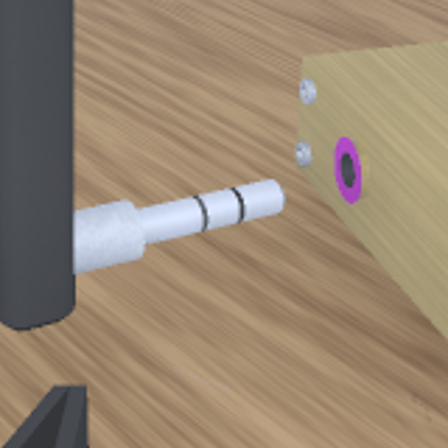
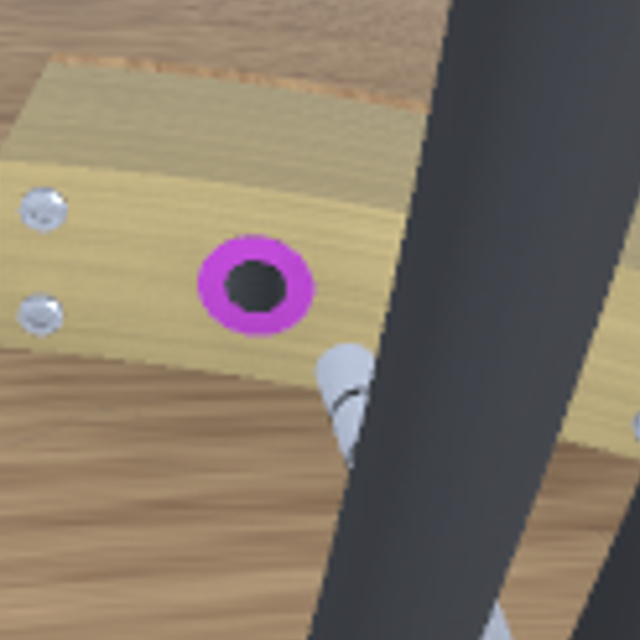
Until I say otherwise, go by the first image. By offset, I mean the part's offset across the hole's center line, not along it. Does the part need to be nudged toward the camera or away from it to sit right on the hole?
Away from it
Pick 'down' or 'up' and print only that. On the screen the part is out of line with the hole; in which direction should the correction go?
up
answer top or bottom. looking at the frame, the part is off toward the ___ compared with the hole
bottom
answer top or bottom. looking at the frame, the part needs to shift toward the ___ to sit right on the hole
top
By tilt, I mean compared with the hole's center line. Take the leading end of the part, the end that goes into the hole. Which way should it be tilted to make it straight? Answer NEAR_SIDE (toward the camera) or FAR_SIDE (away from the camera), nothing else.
NEAR_SIDE
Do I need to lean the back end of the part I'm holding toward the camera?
No.
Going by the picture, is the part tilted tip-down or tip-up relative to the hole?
tip-up
